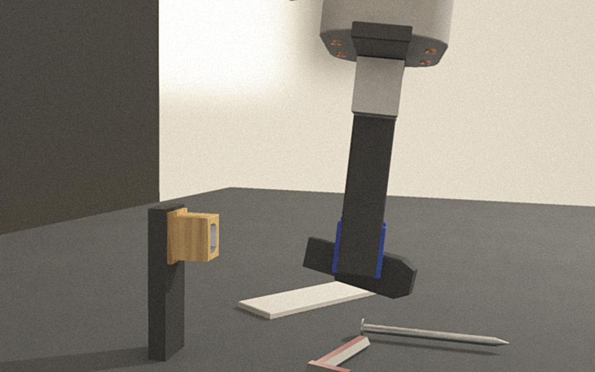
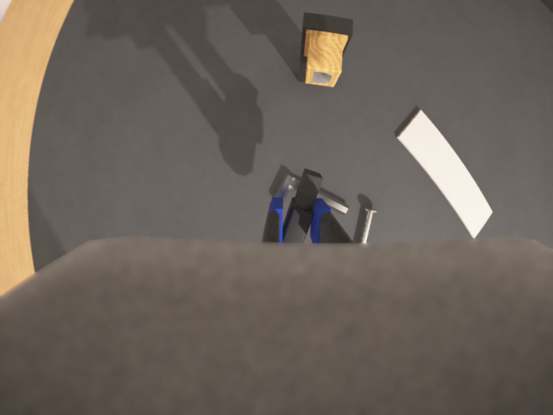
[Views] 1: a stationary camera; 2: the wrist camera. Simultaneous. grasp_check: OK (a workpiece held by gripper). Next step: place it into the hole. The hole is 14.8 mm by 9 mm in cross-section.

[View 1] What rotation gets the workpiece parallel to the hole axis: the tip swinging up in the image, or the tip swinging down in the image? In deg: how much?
Down, 12 deg
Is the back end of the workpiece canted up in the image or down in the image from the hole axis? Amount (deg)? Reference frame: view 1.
Down, 12 deg
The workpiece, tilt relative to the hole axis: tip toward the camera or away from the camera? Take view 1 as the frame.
Away
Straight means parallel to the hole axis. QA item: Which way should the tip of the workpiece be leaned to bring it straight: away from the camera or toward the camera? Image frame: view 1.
The tip should be leaned 9° toward the camera.
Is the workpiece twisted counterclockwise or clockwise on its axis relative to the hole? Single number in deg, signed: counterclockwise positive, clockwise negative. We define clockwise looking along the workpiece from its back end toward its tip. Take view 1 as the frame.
-3
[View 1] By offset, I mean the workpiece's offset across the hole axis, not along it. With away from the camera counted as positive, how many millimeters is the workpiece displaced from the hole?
1.8 mm
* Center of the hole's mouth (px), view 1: (213, 237)
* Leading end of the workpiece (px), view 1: (308, 250)
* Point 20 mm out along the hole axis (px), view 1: (251, 240)
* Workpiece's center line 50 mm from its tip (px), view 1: (407, 280)
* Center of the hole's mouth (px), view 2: (321, 78)
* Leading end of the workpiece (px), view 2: (313, 173)
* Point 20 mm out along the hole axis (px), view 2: (318, 115)
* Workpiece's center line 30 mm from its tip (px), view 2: (295, 226)
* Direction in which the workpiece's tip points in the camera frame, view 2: [0.28, -0.90, -0.33]
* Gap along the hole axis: 48.5 mm
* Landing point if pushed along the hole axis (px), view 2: (322, 81)
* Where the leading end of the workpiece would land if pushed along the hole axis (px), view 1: (214, 244)
